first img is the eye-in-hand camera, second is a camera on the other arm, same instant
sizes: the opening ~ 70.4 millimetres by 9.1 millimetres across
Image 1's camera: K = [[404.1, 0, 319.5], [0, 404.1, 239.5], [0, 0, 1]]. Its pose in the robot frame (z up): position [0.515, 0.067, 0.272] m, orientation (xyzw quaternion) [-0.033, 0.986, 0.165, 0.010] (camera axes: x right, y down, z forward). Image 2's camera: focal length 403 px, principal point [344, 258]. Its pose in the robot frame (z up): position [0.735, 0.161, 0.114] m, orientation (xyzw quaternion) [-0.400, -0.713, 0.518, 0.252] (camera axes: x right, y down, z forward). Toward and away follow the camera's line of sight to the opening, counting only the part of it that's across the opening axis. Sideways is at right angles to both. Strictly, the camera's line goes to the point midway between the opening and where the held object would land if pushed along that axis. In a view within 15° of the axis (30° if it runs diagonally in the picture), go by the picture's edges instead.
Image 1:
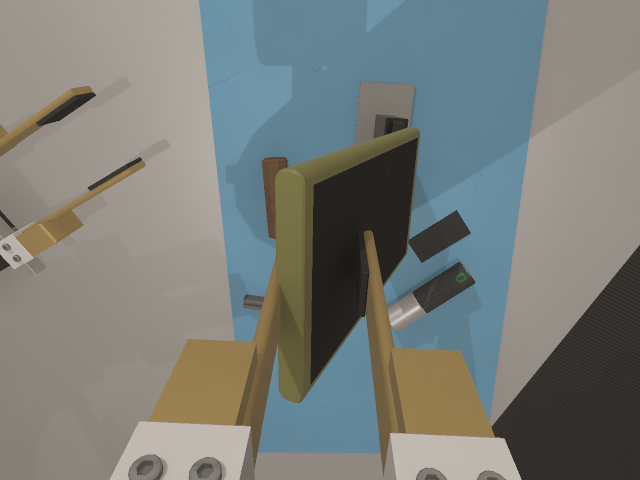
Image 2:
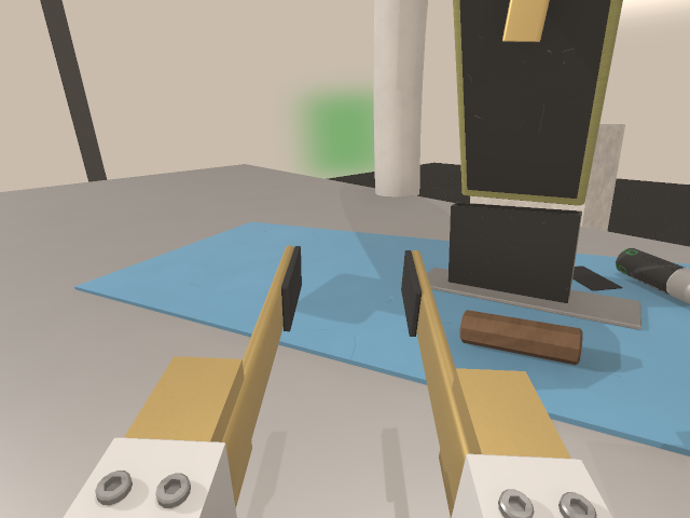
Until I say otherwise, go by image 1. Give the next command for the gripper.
Swing the gripped handset's back end 24° right, pivoting on its tip. Shift the gripped handset 8.3 mm left and 2.5 mm up in the image. Then slide it straight in.
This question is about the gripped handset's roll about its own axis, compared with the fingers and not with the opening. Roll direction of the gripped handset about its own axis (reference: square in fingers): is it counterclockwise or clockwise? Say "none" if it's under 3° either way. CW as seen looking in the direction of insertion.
none
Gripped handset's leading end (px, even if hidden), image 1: [405, 195]
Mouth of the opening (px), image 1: [389, 188]
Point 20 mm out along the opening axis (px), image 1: [394, 196]
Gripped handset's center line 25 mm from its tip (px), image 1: [392, 207]
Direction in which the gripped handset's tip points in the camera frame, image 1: [0.43, -0.32, 0.85]
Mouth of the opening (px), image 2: [512, 208]
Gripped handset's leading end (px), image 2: [519, 196]
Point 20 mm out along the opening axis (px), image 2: [515, 174]
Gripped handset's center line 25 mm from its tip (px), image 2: [521, 160]
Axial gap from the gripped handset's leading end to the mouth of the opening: 5.3 mm
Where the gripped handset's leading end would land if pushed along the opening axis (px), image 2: [518, 205]
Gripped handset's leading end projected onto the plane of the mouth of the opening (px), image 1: [404, 193]
